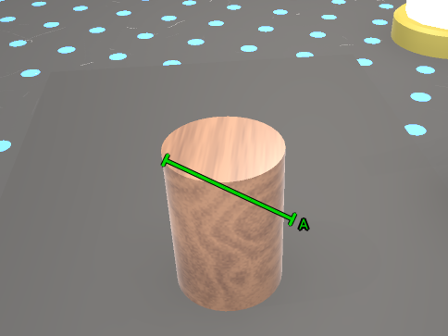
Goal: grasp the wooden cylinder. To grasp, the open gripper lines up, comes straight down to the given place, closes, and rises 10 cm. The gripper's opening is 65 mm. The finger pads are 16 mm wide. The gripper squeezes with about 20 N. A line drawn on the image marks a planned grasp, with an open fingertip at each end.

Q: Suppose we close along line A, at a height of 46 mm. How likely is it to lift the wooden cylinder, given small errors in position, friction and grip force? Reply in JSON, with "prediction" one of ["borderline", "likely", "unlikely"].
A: {"prediction": "likely"}
